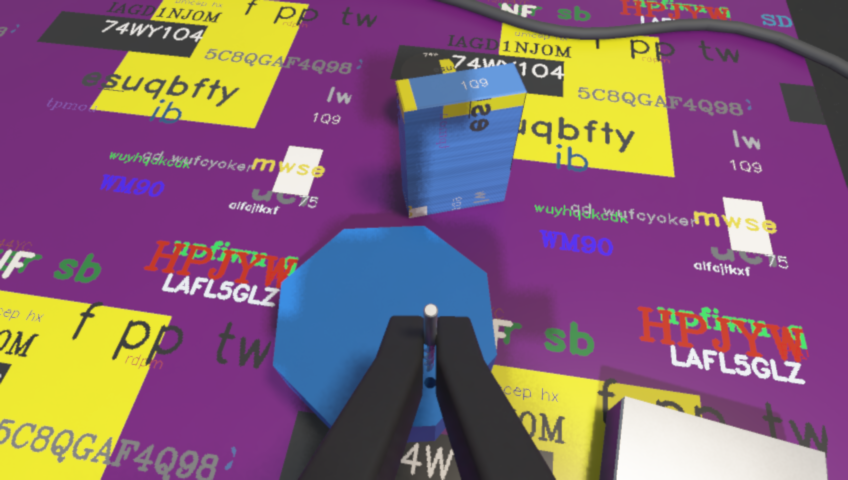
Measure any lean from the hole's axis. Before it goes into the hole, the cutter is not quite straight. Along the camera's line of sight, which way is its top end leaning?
Toward the camera

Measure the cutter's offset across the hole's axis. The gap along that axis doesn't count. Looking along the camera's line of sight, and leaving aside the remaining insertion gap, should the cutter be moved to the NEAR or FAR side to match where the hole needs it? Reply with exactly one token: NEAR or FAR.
NEAR
